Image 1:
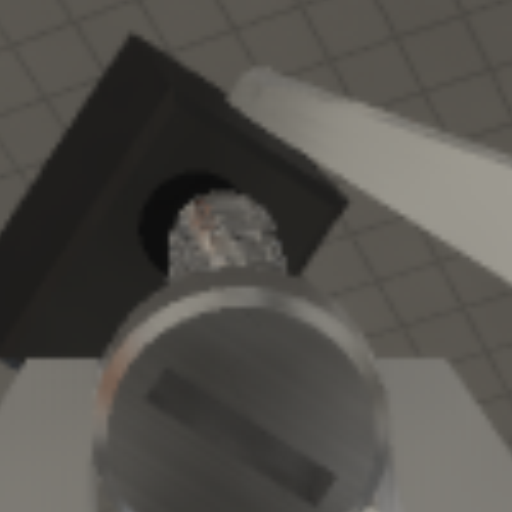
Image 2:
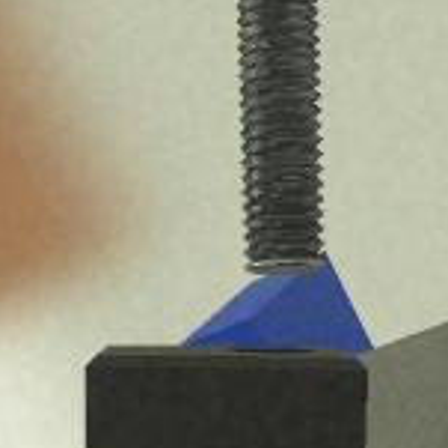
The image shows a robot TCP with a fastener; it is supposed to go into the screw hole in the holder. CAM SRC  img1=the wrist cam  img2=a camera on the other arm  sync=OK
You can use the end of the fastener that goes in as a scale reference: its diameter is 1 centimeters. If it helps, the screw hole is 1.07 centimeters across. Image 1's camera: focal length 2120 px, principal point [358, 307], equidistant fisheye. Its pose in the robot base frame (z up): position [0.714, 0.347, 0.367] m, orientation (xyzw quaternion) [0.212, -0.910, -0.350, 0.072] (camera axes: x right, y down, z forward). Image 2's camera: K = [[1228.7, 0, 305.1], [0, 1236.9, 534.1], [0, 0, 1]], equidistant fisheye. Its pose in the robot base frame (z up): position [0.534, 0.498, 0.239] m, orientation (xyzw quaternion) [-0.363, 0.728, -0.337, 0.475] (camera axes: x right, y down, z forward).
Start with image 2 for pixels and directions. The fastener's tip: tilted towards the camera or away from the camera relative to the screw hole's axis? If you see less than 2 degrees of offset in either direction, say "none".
towards

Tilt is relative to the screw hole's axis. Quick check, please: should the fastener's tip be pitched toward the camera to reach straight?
No

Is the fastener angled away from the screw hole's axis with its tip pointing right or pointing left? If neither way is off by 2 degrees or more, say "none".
right
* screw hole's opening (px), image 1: [195, 226]
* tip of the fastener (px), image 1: [223, 242]
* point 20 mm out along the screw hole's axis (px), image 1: [224, 278]
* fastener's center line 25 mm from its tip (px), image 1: [229, 307]
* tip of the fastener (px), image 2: [284, 270]
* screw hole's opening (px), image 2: [271, 350]
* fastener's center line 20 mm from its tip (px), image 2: [280, 104]
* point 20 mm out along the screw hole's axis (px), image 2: [275, 180]
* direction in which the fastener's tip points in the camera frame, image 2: [0.03, 0.99, 0.10]
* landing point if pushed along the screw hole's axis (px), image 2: [282, 350]
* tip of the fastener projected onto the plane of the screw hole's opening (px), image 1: [209, 220]
